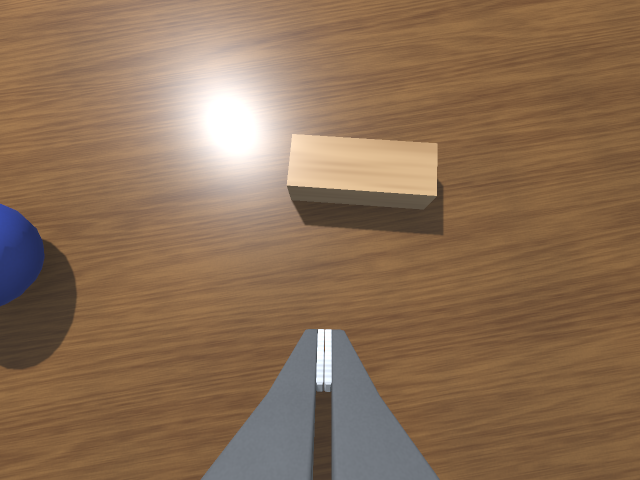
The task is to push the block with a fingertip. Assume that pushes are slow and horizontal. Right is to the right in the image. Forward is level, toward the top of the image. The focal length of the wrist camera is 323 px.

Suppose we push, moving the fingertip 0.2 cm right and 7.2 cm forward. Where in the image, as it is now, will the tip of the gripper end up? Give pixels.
(328, 146)

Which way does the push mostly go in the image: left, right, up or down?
up

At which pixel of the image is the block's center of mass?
(360, 173)

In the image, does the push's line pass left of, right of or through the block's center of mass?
Left of it

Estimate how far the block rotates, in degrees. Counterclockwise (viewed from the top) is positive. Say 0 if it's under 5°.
-38

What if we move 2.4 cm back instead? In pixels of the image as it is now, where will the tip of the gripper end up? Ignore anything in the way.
(324, 407)
